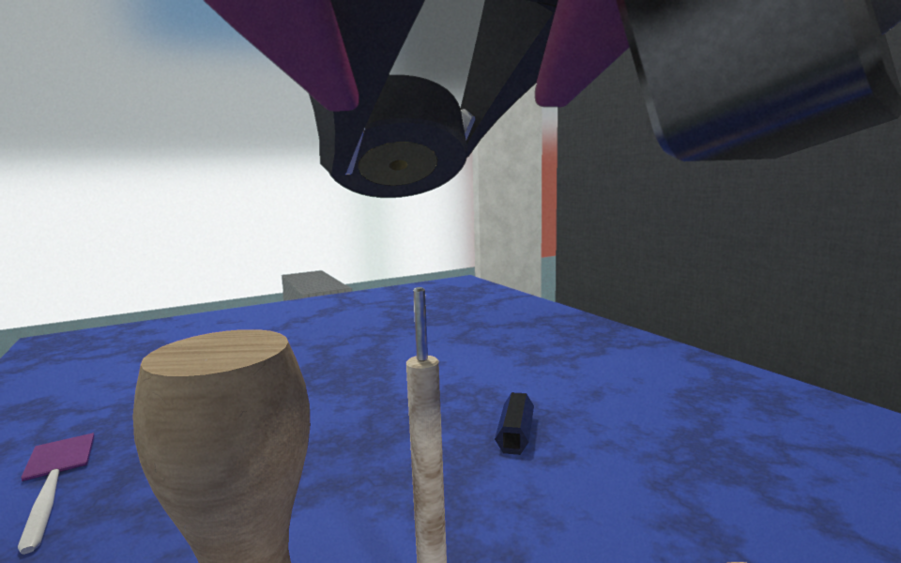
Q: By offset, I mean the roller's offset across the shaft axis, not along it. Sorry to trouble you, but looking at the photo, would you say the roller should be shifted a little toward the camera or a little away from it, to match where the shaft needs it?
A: away
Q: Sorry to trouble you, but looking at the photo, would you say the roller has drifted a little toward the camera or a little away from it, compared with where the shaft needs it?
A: toward
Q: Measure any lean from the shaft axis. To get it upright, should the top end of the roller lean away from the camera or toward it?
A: toward
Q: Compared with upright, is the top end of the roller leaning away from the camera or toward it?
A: away
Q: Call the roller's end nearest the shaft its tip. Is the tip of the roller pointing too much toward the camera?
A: Yes
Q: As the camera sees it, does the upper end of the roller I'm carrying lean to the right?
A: No
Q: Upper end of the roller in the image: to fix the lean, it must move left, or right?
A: right
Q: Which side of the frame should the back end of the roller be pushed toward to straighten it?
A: Right
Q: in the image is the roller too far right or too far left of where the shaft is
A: too far left
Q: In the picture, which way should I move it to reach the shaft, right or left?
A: right
